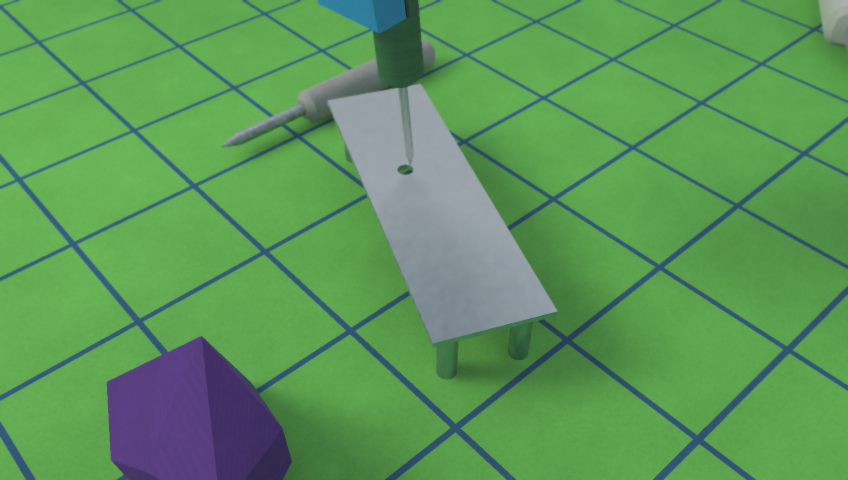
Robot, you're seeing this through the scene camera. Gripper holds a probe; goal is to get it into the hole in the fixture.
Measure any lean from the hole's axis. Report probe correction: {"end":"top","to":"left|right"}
{"end":"top","to":"right"}

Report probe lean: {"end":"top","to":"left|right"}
{"end":"top","to":"left"}

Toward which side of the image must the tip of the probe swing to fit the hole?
Left

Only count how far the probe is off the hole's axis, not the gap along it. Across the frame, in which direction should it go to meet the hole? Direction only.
left

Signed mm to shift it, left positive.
1 mm

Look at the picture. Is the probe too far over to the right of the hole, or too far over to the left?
right
